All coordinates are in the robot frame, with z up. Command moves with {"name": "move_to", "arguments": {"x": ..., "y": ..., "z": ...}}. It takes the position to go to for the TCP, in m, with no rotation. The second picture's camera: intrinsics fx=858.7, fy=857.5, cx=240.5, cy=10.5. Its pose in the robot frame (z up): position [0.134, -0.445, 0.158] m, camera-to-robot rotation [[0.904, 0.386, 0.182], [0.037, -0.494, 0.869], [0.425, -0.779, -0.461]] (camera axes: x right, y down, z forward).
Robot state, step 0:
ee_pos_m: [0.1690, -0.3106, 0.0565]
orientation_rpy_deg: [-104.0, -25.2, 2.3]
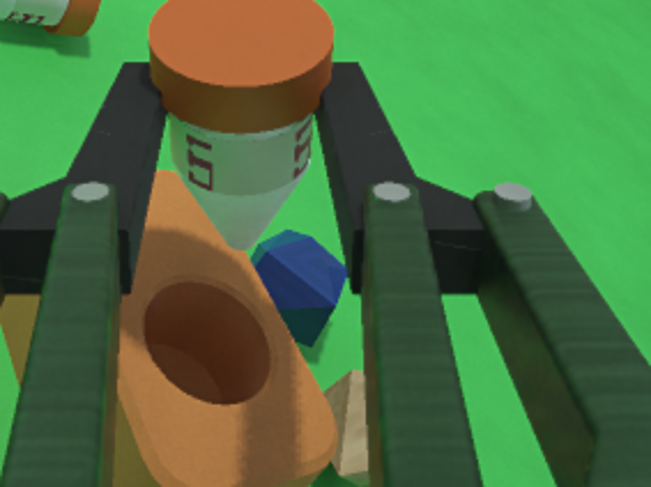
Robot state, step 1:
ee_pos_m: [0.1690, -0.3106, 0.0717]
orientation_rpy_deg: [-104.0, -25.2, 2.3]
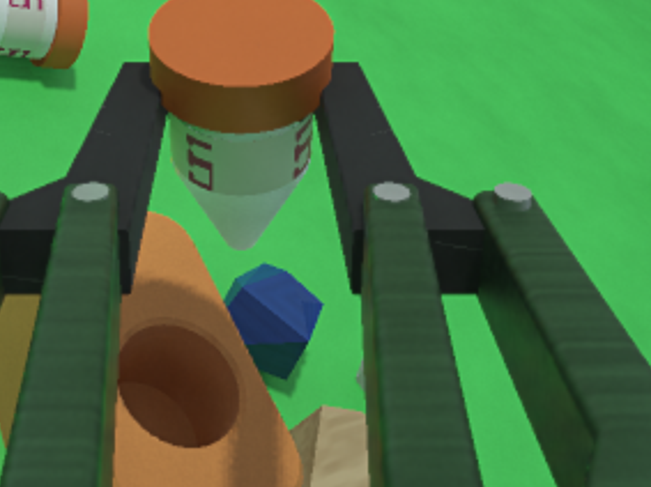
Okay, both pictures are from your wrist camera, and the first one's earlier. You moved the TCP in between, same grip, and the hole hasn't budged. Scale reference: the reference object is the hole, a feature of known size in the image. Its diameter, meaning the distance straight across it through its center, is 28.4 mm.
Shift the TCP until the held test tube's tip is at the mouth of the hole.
{"name": "move_to", "arguments": {"x": 0.1695, "y": -0.3250, "z": 0.0422}}
